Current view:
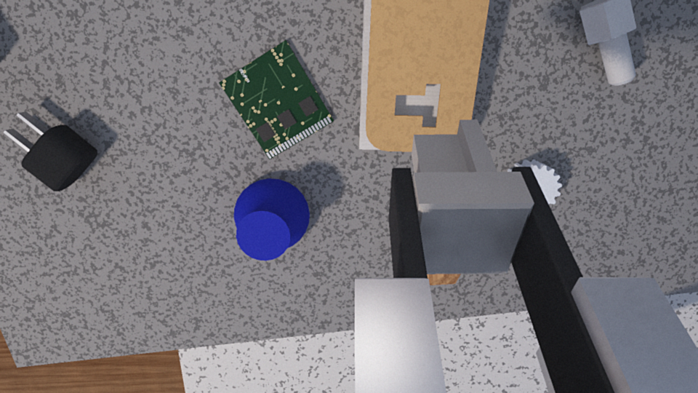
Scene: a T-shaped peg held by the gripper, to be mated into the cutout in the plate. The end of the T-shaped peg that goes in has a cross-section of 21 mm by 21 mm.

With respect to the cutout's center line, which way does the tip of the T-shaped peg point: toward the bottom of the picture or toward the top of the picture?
up
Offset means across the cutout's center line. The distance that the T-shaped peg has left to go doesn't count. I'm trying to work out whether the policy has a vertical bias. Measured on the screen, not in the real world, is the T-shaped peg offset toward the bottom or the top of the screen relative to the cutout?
Top
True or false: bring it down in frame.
True
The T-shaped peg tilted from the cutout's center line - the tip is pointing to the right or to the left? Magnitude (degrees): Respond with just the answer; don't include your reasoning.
right, 1°
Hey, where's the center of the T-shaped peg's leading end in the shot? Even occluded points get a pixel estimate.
[442, 144]
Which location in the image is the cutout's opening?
[416, 105]
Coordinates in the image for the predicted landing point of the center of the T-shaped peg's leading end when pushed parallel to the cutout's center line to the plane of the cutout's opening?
[411, 98]
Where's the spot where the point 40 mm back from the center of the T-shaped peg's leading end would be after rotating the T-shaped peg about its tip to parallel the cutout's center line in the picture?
[473, 191]
